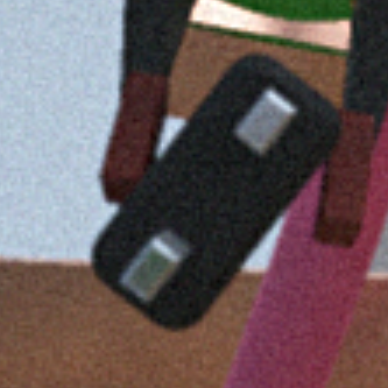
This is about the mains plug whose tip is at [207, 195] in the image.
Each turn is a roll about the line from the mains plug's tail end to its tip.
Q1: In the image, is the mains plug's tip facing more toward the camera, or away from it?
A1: Toward
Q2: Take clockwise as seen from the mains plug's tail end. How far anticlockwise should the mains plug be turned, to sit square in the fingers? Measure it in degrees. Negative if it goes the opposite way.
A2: -27
